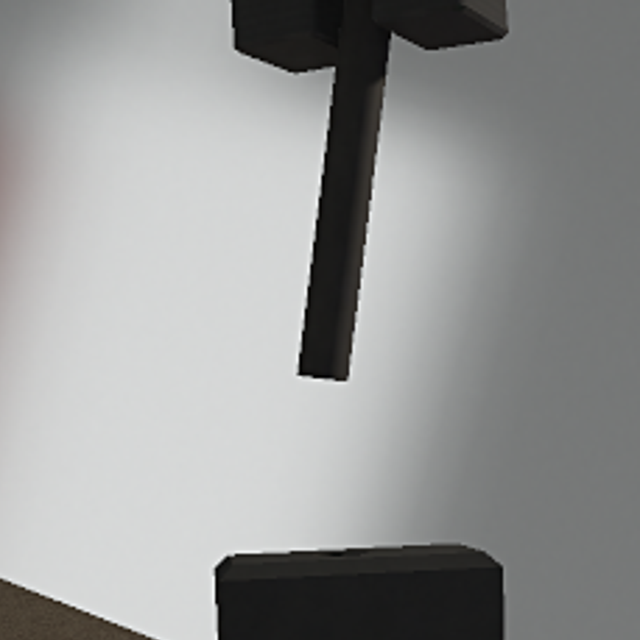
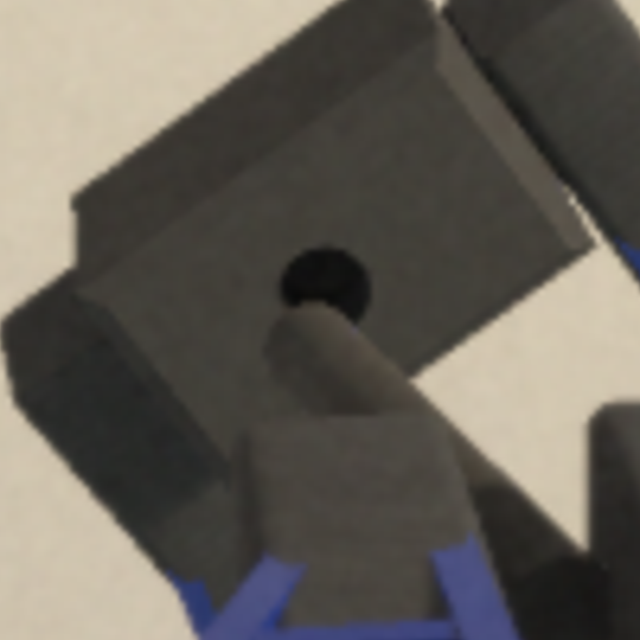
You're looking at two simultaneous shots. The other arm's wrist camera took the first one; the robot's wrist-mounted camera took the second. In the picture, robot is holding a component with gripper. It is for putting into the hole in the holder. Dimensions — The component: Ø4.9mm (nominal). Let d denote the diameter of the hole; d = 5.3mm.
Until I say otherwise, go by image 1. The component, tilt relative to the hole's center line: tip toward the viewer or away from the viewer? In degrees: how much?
4 degrees away
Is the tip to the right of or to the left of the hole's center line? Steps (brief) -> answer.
Tip at (322, 378), hole at (339, 553)
Gap along the axis ≈ 16.8 mm
Pushed straight in, it lands at (330, 552)
Its miss has a component of 9.2 px to the left
Scale that way ≈ 10.52 px/mm
Offset = 9.2 / 10.52 = 0.9 mm
=> left
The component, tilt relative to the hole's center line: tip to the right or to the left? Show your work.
Tip at (322, 378)
30 mm back along its center line: (360, 72)
If it were straight, that would be at (306, 75)
The difference has a component of 53.8 px to the right
At about 10.4 px/mm, that's 53.8 / 10.4 = 5.2 mm
Its tail end leans asin(5.2 / 30) = 10° that way, so its tip points to the left
=> left
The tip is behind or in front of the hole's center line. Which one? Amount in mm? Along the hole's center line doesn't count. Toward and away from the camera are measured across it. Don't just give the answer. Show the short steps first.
Image 1: tip at (322, 378), hole at (339, 553)
Image 2: tip at (309, 349), hole at (324, 292)
Let g be the gap along the axis, d the offset away from image 1's camera, and s the offset to the right in image 1
s ≈ -0.9 mm
In image 1 it looks 16.9 mm out along the axis: 1.0 g + 0.07 d = 16.9
In image 2 it looks 2.7 mm out along the axis: 0.29 g - 0.92 d - 0.25 s = 2.7
Solving: g = 16.7 mm, d = 2.6 mm
=> 2.6 mm behind
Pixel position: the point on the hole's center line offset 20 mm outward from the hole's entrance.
(329, 342)
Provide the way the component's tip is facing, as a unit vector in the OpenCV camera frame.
[-0.12, 0.98, 0.18]
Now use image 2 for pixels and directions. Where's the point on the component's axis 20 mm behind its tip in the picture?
(420, 464)
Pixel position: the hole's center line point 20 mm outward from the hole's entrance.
(354, 402)
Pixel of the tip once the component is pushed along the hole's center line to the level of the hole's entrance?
(288, 261)
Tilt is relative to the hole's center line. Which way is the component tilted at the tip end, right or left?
Left
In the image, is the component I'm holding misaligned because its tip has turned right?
No
